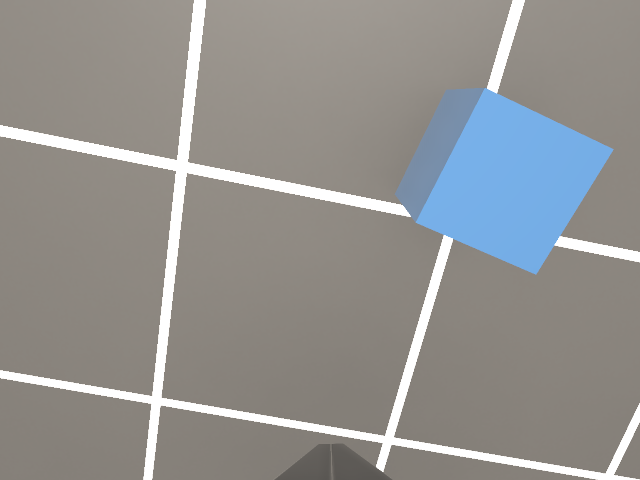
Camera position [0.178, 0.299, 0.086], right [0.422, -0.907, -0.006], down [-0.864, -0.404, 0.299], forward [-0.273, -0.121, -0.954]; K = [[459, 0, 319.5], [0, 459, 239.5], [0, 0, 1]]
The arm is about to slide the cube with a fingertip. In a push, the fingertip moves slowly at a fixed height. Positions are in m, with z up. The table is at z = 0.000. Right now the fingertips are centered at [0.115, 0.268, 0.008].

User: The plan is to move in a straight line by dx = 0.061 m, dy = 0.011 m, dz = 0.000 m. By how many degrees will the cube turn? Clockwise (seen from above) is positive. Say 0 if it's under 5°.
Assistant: 29

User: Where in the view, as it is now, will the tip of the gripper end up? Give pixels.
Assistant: [429, 159]
